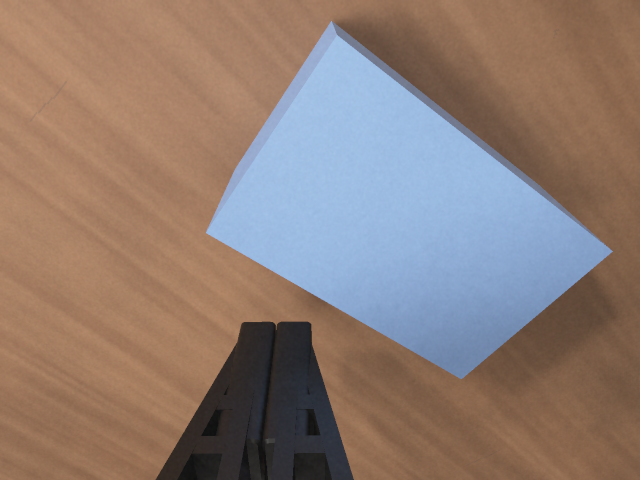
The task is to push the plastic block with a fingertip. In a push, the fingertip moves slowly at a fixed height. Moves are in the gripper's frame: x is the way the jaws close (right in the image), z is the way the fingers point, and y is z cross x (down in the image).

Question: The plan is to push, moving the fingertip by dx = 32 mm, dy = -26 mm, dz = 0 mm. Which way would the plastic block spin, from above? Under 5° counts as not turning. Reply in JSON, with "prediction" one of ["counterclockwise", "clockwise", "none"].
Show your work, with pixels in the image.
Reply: The push goes from (278, 348) to (425, 253).
In the image, it goes mostly right.
The center of mass is at (398, 204). Projected to the push's height, it's at (404, 222).
The push's line passes below the center of mass.
Pushing right, below the center of mass, turns it counterclockwise.
Answer: {"prediction": "counterclockwise"}

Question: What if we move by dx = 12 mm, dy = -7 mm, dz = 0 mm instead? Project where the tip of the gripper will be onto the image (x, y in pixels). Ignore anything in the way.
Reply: (327, 325)
